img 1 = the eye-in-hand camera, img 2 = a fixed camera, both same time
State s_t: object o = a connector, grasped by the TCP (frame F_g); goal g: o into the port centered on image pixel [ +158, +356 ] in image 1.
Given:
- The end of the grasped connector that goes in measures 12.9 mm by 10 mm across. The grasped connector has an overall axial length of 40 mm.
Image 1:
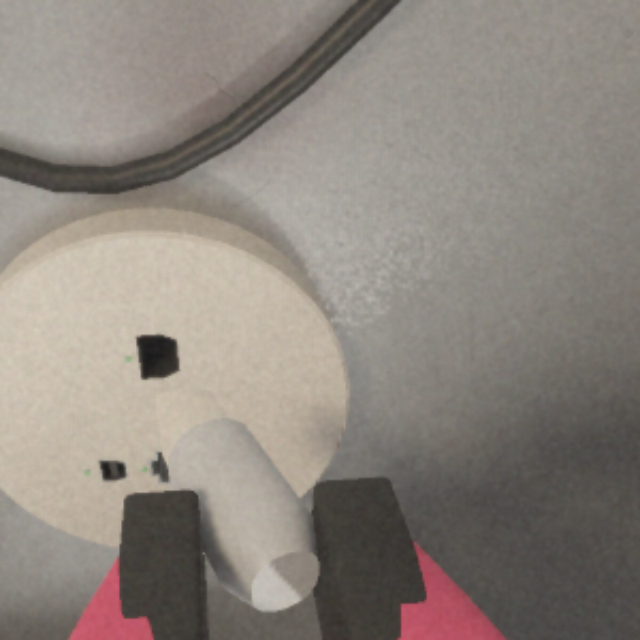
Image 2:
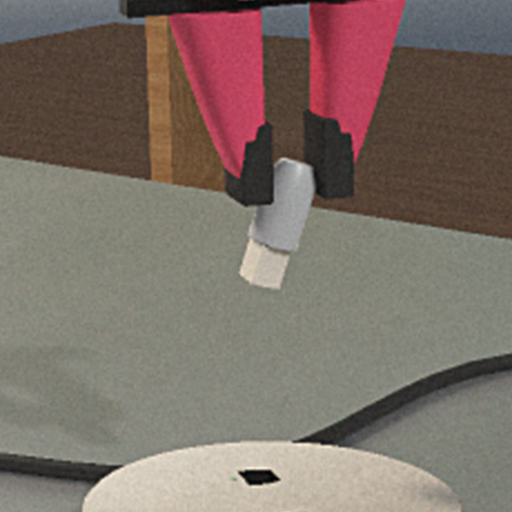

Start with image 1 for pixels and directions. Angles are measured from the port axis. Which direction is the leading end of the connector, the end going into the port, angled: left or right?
left

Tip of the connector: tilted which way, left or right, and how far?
19° to the left

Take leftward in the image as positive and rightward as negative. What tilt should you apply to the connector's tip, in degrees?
-19°

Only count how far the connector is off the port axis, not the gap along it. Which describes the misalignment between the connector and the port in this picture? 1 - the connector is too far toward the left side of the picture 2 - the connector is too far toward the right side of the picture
2

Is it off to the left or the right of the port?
right

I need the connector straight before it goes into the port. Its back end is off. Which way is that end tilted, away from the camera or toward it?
Toward the camera.

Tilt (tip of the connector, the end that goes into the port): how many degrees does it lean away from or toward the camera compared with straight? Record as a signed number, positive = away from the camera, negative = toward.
3°

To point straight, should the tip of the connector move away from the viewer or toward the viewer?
toward

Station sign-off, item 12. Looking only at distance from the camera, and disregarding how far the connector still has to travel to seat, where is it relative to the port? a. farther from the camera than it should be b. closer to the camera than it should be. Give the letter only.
b

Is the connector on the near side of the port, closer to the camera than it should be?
Yes

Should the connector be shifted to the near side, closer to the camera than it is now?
No
